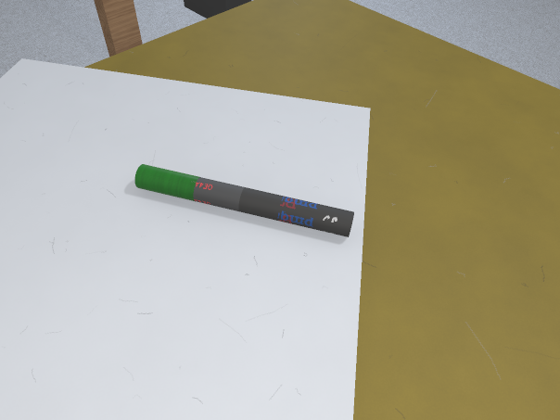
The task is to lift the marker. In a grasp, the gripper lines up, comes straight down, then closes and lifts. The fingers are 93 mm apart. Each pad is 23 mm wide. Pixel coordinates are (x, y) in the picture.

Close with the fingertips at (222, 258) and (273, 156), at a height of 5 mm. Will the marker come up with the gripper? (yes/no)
yes
